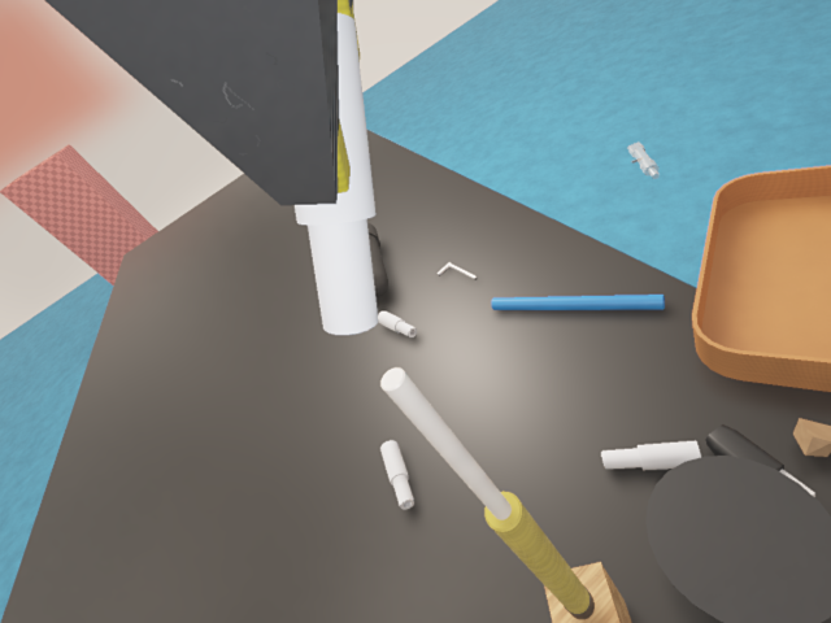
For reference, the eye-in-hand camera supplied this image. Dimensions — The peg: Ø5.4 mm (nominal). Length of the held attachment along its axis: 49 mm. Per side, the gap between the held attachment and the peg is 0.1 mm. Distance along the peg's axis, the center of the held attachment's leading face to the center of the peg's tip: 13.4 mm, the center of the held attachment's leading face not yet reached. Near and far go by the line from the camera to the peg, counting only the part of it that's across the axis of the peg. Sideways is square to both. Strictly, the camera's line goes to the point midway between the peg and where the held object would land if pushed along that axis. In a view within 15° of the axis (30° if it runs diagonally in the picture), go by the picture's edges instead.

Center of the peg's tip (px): [392, 378]
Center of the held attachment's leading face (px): [351, 325]
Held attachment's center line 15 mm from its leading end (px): [340, 245]
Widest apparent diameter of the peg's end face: 28 px
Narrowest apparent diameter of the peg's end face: 19 px
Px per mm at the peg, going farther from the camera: 3.5
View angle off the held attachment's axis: 69°
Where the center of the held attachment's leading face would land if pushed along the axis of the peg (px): [386, 367]

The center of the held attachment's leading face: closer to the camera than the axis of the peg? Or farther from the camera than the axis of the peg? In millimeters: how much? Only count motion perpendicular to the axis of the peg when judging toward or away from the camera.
4 mm farther

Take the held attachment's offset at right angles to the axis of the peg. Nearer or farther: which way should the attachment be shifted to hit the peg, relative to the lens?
Nearer

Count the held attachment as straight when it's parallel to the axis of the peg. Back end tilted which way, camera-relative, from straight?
Away from the camera.

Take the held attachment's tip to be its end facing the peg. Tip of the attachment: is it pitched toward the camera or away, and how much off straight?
Toward, 10°

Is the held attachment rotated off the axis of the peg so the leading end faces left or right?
Left

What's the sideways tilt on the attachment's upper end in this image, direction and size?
Right, 29°
